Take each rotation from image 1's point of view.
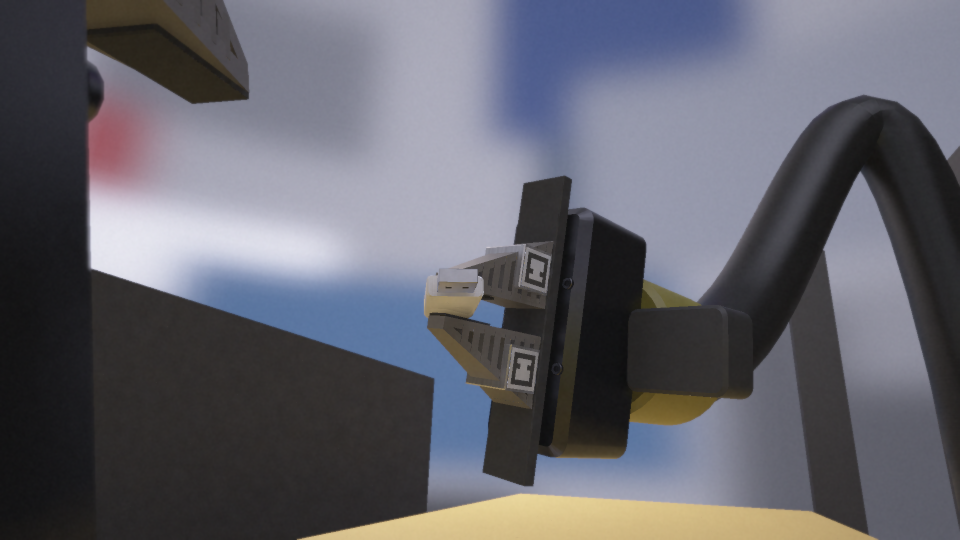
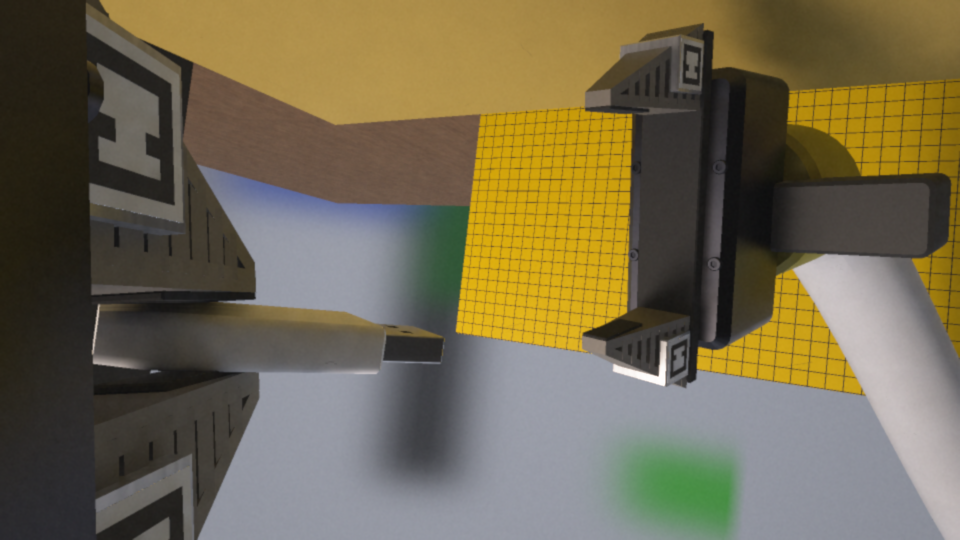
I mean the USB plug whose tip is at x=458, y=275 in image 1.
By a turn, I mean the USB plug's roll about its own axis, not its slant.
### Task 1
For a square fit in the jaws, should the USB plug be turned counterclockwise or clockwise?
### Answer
Clockwise
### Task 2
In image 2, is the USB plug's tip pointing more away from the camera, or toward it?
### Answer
Away
